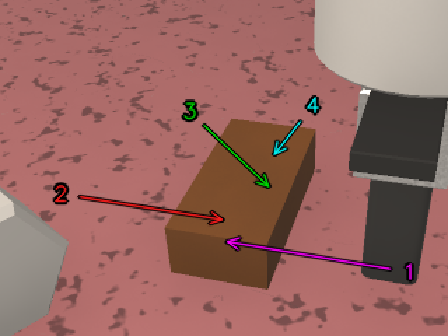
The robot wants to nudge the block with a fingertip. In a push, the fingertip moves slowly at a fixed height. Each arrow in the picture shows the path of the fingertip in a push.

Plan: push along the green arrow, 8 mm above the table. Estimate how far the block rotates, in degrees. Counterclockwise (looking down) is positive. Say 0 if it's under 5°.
-39
